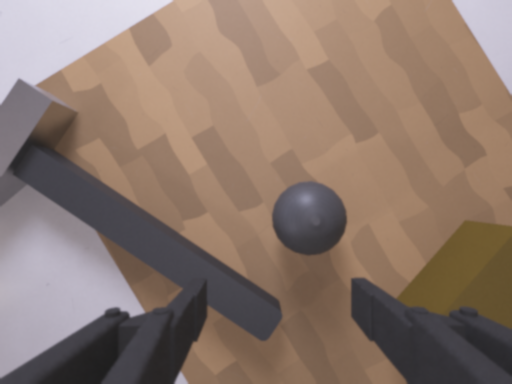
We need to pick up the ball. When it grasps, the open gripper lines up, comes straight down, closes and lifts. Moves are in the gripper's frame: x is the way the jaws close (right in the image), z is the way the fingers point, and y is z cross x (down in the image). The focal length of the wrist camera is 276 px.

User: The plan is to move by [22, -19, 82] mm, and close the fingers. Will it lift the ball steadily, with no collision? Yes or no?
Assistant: Yes

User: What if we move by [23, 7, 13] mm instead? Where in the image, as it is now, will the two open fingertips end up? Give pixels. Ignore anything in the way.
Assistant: [255, 302] and [386, 302]

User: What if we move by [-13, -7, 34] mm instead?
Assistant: [196, 264] and [309, 264]
